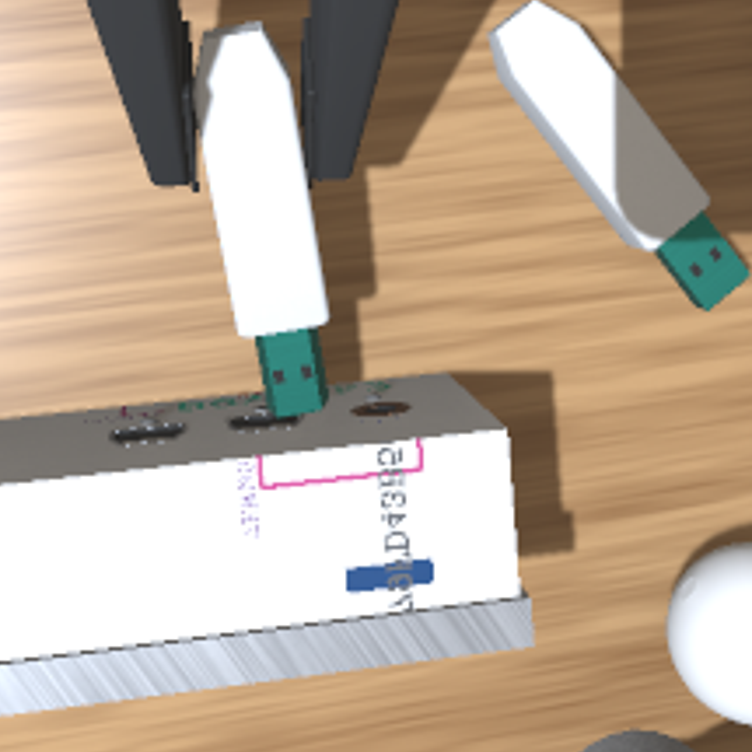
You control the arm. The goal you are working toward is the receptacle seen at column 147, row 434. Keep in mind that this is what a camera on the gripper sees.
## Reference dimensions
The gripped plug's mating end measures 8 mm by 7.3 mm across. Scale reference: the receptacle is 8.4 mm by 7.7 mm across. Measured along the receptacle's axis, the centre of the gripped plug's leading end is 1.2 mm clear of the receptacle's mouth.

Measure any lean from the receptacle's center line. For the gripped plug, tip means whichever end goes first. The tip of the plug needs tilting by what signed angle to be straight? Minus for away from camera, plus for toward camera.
+13.7°
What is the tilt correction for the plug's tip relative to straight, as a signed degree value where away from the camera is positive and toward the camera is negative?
-13.7°
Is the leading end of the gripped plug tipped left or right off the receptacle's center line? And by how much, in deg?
5.5° right
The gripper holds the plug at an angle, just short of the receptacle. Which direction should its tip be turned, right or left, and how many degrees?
Left, 5.5 degrees
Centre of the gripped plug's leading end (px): (298, 402)
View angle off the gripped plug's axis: 64.0°
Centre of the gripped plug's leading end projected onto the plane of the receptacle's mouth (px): (299, 411)
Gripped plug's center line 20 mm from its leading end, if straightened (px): (285, 247)
